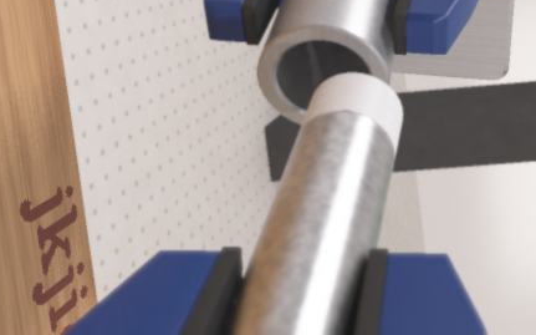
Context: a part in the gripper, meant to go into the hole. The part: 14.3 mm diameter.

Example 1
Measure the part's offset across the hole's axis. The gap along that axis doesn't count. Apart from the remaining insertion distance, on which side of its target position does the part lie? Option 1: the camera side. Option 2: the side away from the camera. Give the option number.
1

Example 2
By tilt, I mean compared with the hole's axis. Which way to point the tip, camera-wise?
Toward the camera.

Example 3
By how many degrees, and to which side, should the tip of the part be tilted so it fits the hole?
3.2° to the left

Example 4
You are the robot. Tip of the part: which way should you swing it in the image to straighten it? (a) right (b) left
b

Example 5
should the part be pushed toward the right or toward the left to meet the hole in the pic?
toward the left
